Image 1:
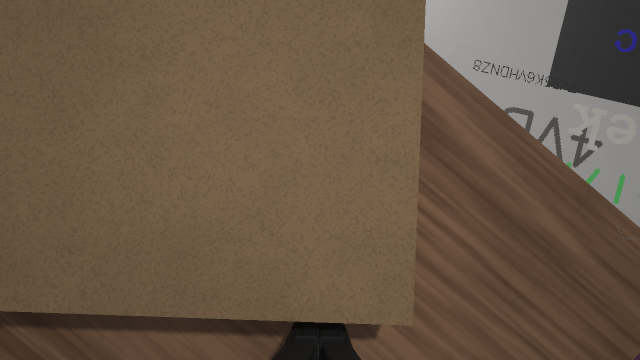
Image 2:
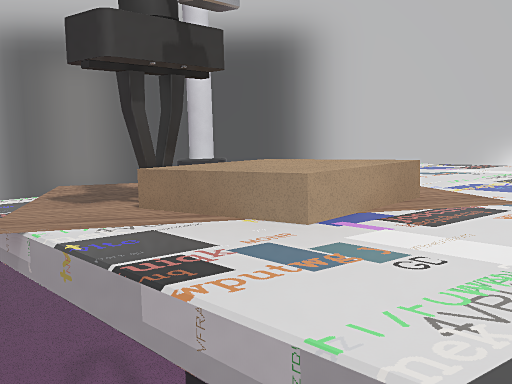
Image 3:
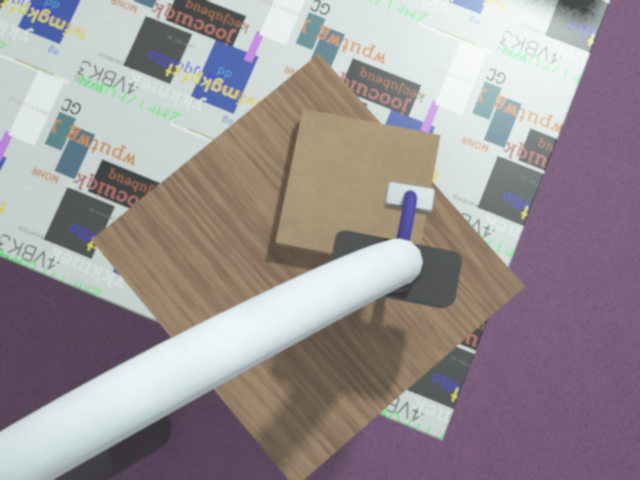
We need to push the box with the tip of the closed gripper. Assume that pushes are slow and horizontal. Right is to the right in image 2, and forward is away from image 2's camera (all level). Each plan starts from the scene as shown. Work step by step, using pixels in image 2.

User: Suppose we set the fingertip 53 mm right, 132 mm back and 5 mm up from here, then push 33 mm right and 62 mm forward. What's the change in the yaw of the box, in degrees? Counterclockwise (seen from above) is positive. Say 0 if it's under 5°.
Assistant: Center of mass: (282, 183)
Path: (202, 203) to (254, 191)
Looking along the push, its line passes 1 mm right of the center of mass.
That leaves almost no lever to turn it.
Answer: 0

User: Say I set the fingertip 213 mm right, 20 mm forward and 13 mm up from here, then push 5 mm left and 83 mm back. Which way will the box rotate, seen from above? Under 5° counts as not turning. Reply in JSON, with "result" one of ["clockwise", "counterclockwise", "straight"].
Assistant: Center of mass: (282, 183)
Path: (393, 169) to (415, 176)
Looking along the push, its line passes 101 mm left of the center of mass.
Pushing on the left turns it clockwise.
Answer: {"result": "clockwise"}

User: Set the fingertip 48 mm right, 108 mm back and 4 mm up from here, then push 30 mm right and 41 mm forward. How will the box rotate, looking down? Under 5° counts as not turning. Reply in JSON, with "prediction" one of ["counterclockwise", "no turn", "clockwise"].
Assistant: Center of mass: (282, 183)
Path: (198, 200) to (243, 192)
The line of the push goes through the center of mass.
That leaves almost no lever to turn it.
Answer: {"prediction": "no turn"}

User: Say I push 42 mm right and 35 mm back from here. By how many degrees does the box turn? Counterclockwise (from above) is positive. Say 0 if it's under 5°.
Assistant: Center of mass: (282, 183)
Path: (156, 192) to (200, 195)
Looking along the push, its line passes 51 mm right of the center of mass.
Pushing on the right turns it counterclockwise.
Answer: 12

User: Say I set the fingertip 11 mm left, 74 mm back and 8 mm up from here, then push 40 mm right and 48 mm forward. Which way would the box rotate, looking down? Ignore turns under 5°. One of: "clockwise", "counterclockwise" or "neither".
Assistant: Center of mass: (282, 183)
Path: (124, 191) to (186, 184)
Looking along the push, its line passes 61 mm left of the center of mass.
Pushing on the left turns it clockwise.
Answer: clockwise

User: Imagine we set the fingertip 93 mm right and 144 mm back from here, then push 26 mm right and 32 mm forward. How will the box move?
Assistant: Center of mass: (282, 183)
Path: (265, 211) to (304, 204)
Looking along the push, its line passes 64 mm right of the center of mass.
Pushing on the right turns it counterclockwise.
Answer: It slides, and turns counterclockwise by about 10° (seen from above).
